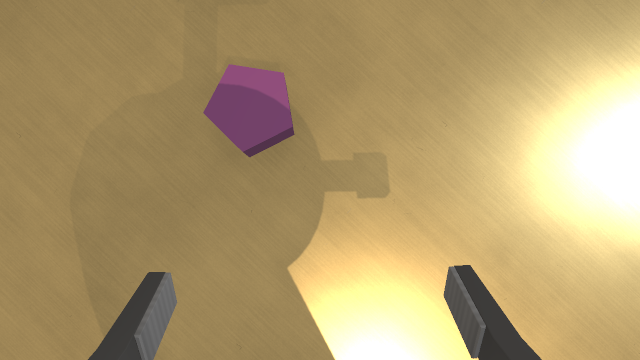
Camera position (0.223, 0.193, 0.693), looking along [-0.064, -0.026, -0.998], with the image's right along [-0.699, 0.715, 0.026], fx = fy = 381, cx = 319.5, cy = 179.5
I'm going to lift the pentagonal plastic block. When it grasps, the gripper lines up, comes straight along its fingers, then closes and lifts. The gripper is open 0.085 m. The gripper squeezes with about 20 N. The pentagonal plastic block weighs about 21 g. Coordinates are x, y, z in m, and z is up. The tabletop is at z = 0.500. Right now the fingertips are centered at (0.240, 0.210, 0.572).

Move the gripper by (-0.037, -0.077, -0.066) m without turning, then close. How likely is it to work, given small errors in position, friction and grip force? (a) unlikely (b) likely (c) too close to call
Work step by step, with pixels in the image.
Open fingertips: (165, 94) and (337, 92)
Their height above the table: 0.006 m
Way in: clear.
The fingers overlap it by 0.020 m from their tips.
Width at the pads: 0.039 m
Once gripped, the pads press on it about 5° from head-on.
Weight: about 21 g
Center of mass: (253, 110)
The pads can hold that.
Answer: b

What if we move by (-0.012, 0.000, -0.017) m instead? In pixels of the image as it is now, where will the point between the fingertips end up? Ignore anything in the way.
(333, 250)

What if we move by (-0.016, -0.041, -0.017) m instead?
(261, 163)

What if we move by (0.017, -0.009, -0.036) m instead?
(264, 281)
